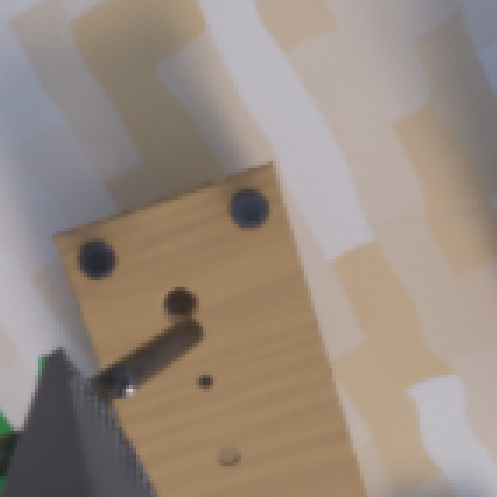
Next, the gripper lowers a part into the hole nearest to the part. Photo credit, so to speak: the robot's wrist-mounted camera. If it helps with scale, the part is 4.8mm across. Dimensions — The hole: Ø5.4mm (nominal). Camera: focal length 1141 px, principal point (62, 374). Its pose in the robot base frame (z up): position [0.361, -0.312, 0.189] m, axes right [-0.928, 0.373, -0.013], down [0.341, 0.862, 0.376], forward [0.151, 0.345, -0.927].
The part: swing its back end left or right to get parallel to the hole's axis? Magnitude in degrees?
25° right
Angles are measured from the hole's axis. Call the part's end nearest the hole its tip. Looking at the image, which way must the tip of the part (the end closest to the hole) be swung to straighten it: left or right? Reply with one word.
left
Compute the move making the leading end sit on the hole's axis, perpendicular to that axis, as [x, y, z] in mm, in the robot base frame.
[0.4, -1.4, 0.0]
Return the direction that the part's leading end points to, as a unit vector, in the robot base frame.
[-0.40, 0.22, -0.89]
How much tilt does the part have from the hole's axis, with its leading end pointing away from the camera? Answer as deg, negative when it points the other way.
11
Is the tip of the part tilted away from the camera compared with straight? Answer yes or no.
yes
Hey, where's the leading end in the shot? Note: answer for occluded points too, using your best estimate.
(190, 331)
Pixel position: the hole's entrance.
(179, 304)
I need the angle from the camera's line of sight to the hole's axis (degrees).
19
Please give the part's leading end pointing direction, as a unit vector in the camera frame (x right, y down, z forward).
[0.46, -0.28, 0.84]
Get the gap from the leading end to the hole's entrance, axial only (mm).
9.6
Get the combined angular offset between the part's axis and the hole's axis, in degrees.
27
